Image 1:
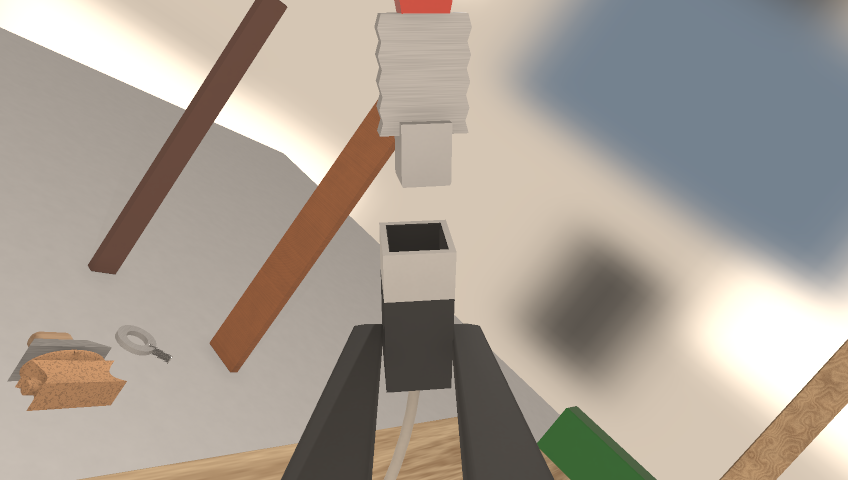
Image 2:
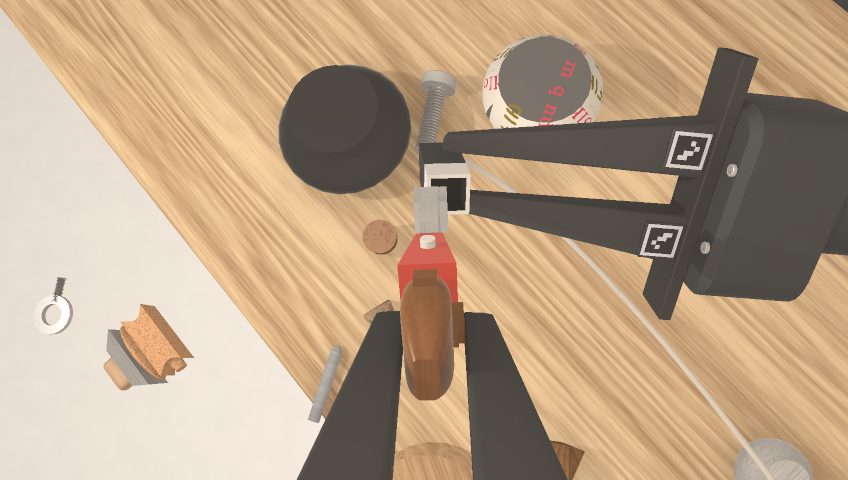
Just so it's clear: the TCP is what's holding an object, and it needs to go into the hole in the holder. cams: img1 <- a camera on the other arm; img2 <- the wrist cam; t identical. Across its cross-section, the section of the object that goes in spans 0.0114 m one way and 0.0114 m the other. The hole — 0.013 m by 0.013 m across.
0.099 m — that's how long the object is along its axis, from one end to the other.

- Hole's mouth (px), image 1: (416, 236)
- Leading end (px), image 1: (422, 179)
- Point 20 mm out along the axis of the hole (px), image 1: (416, 155)
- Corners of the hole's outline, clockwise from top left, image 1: (386, 225), (439, 223), (447, 248), (390, 251)
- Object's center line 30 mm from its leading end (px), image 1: (422, 47)
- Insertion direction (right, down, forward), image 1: [0.00, 0.88, 0.47]
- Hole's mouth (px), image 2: (448, 194)
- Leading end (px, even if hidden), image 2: (431, 201)
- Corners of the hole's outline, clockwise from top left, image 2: (431, 179), (465, 178), (464, 209), (431, 211)
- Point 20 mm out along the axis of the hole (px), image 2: (455, 216)
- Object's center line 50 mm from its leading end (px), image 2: (429, 268)
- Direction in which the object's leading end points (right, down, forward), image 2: [0.03, -0.44, 0.90]
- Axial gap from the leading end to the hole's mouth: 11 mm
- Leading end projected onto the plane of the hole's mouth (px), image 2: (428, 189)
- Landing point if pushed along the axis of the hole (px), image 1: (422, 221)
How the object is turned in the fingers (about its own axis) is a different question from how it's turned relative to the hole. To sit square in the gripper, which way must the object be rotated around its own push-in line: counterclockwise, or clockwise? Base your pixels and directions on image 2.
It must be rotated clockwise, by 3 degrees.
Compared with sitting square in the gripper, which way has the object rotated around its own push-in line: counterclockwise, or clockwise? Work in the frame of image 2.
It has rotated counterclockwise, by 3 degrees.
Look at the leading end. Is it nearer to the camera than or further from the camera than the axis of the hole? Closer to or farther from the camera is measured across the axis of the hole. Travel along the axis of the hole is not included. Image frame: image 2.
Nearer
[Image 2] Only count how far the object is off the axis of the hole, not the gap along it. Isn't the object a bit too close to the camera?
Yes
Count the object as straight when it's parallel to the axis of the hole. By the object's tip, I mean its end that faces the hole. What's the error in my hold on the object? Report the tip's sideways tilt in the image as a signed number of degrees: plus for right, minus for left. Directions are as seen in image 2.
6°
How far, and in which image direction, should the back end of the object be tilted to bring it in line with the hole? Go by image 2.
6° to the right
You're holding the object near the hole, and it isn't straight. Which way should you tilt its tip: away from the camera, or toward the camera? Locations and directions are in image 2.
toward
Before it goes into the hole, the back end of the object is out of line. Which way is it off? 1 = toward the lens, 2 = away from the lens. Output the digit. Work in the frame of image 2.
1
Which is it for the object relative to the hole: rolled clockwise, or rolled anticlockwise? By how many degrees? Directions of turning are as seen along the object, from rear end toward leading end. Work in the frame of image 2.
Anticlockwise, 3°
